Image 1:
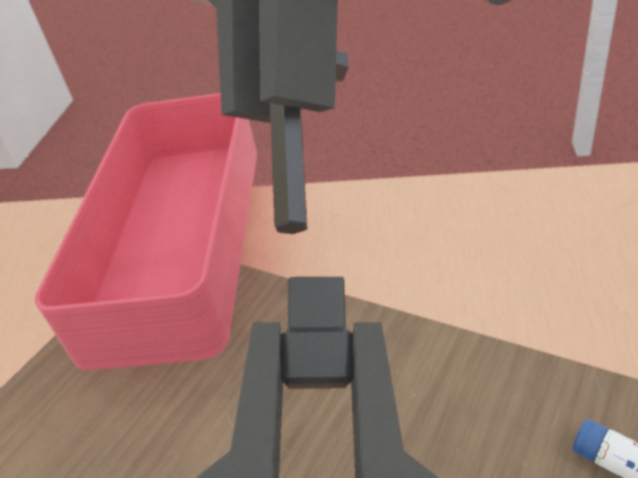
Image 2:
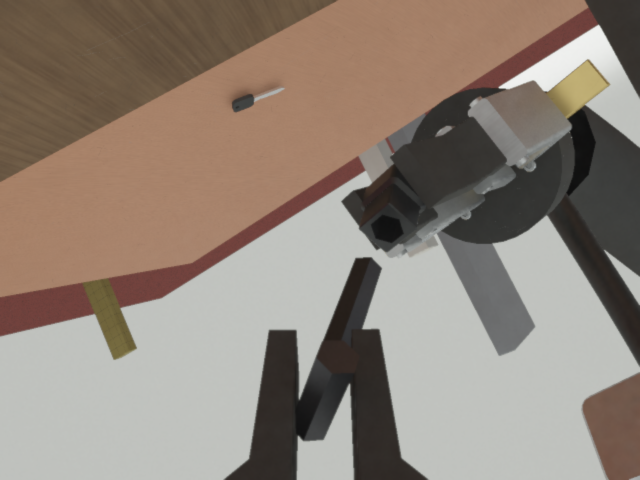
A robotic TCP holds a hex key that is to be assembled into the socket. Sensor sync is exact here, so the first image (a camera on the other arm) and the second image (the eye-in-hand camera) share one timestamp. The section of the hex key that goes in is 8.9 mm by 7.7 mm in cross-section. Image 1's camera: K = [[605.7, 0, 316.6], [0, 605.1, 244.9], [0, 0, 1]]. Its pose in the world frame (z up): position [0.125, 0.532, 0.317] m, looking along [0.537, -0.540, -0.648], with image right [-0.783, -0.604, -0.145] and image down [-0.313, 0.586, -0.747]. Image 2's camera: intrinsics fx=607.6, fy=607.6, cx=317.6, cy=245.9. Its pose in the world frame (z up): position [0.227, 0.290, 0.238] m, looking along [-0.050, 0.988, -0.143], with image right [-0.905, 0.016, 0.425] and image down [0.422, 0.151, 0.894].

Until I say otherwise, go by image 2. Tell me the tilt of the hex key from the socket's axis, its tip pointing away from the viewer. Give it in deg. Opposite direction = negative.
-1
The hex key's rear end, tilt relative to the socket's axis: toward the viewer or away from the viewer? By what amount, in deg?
away, 1 degree
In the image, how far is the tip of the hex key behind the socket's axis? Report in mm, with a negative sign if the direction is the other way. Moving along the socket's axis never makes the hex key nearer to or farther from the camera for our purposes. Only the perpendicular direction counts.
+5.2
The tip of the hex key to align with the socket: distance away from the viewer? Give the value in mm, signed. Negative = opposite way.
-5.2
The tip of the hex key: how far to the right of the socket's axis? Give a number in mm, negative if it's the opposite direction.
-2.8
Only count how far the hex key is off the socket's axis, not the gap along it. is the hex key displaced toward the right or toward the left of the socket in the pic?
toward the left
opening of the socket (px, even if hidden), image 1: [316, 282]
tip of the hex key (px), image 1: [291, 229]
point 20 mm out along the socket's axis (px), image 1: [315, 203]
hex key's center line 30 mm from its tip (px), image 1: [286, 121]
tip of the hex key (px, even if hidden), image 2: [366, 267]
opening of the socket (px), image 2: [387, 229]
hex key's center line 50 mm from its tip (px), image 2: [316, 408]
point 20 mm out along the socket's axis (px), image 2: [377, 270]
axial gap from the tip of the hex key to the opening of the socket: 13.2 mm
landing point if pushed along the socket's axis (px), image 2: [374, 241]
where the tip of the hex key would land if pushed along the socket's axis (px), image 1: [291, 282]
